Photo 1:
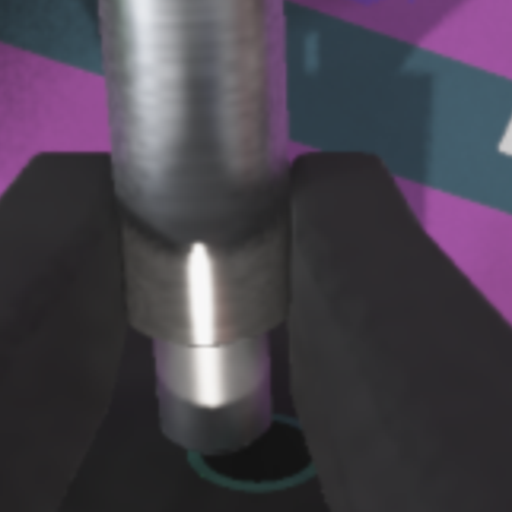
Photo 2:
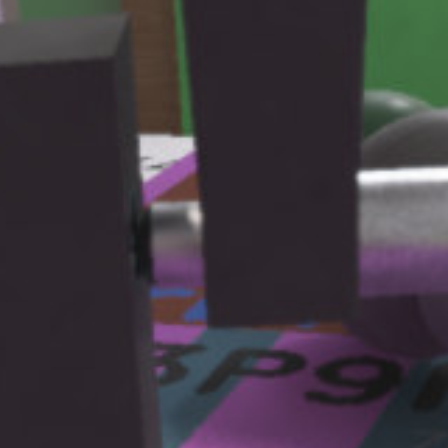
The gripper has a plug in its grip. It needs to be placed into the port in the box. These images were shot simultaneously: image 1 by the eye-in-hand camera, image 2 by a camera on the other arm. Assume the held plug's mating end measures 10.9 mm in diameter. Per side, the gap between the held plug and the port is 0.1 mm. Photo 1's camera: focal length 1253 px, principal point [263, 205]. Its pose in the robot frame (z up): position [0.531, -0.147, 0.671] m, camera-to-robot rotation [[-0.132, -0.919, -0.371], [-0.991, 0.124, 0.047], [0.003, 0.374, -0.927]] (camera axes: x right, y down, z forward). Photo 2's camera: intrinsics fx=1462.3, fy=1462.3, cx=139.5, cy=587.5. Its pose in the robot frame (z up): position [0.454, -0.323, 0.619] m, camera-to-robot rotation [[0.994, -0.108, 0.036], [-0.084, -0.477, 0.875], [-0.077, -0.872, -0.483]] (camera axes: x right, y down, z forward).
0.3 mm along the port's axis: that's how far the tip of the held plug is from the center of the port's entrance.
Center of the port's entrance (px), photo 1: [257, 450]
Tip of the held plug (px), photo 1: [217, 434]
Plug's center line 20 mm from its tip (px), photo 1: [205, 247]
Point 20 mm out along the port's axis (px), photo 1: [258, 262]
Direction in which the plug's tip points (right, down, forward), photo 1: [0.04, 0.93, 0.36]
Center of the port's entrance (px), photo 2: [135, 238]
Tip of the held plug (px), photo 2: [140, 247]
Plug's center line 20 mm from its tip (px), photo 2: [293, 238]
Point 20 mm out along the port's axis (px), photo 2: [292, 228]
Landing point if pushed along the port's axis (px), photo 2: [138, 247]
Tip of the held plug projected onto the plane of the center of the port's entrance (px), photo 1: [217, 436]

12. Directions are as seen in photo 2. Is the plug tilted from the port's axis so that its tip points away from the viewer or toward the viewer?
Toward

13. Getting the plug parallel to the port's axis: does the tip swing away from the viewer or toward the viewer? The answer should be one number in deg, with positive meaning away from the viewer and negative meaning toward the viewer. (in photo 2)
3

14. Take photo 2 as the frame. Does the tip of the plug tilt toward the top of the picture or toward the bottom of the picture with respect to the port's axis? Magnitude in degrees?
0°

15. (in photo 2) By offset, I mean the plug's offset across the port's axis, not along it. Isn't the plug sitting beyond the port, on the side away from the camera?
Yes

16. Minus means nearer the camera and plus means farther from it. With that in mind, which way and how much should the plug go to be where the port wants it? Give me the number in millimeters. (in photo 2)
-4.5 mm

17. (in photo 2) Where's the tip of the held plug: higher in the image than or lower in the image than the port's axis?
Lower

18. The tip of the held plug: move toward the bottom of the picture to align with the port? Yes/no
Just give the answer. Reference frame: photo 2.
No

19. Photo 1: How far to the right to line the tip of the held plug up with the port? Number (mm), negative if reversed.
4.0

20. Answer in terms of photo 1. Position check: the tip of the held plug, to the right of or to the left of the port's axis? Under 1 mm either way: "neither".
Left
